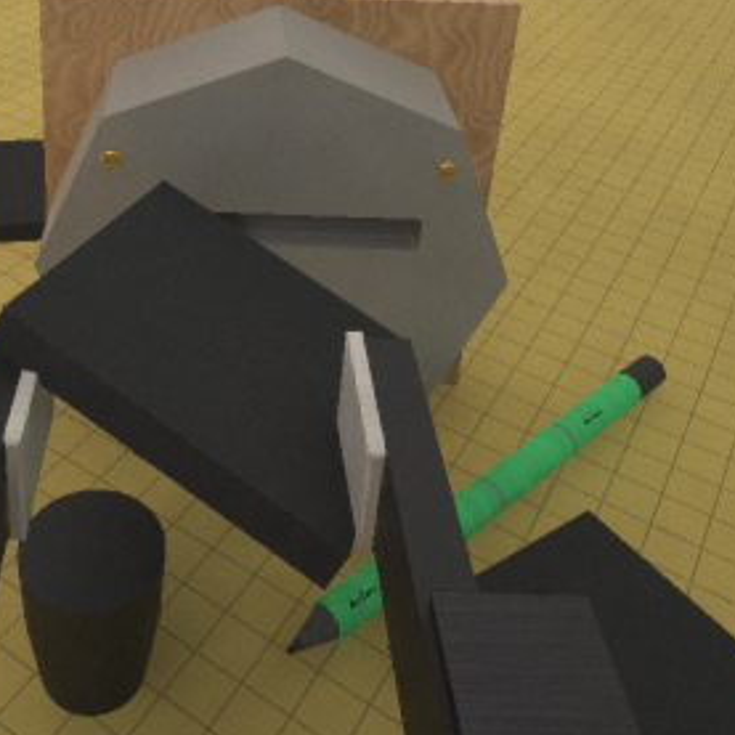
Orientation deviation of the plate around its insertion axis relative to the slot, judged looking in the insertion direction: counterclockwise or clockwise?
clockwise

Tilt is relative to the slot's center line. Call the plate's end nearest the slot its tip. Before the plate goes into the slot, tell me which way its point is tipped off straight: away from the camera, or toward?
Away

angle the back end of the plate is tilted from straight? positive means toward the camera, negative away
+16°

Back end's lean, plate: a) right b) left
b

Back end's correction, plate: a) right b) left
a

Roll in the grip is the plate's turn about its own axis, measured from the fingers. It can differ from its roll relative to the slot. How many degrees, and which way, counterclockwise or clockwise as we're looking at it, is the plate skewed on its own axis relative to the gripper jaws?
28 degrees clockwise

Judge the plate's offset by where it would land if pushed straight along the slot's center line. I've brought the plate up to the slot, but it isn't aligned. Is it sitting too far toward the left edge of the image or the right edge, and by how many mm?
The left edge, 3.3 mm

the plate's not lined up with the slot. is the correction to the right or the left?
to the right

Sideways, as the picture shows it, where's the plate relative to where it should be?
Too far left
